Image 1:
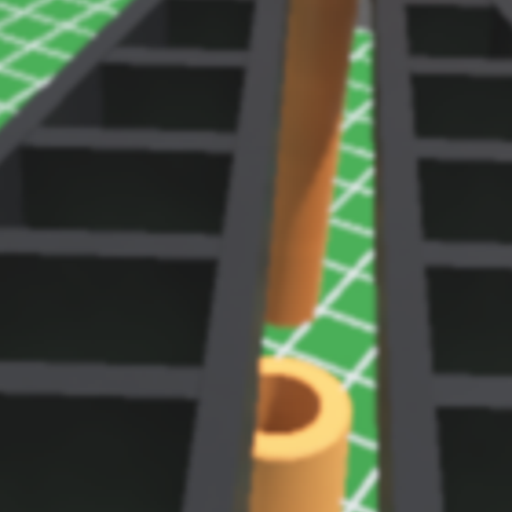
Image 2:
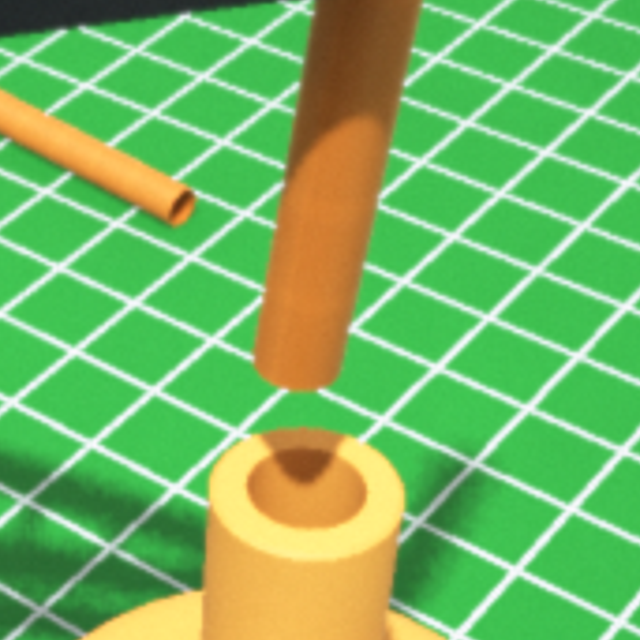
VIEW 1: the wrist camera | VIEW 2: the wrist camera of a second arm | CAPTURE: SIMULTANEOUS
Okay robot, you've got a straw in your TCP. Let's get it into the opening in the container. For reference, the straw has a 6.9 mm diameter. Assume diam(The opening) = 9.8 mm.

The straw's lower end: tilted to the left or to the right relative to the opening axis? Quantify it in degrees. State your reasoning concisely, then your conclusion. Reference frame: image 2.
Lower end at (297, 360)
20 mm back along its center line: (338, 152)
If it were straight, that would be at (317, 140)
The difference has a component of 21.8 px to the right
At about 14.52 px/mm, that's 21.8 / 14.52 = 1.5 mm
Its tail end leans asin(1.5 / 20) = 4° that way, so its lower end points to the left
Final answer: Left, 4 degrees

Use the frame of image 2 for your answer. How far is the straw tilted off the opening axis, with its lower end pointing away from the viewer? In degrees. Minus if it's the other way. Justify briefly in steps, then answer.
If it were straight, the straw would be seen about 51° from end-on
It's seen about 47° from end-on
Its tail end leans 51 - 47 = 4° toward the viewer, so its lower end points away from the viewer
Final answer: +4
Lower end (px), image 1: (282, 308)
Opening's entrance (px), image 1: (276, 403)
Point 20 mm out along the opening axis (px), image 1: (286, 242)
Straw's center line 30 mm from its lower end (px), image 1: (318, 34)
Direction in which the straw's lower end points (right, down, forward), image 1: [-0.13, 0.95, 0.28]
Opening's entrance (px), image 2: (306, 488)
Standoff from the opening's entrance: 13.3 mm
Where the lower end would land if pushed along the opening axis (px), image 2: (285, 485)
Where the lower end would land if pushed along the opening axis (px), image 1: (275, 414)

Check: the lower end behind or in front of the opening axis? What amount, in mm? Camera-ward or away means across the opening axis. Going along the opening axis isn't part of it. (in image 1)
In front, 1.7 mm

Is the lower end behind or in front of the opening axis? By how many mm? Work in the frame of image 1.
In front, 1.7 mm
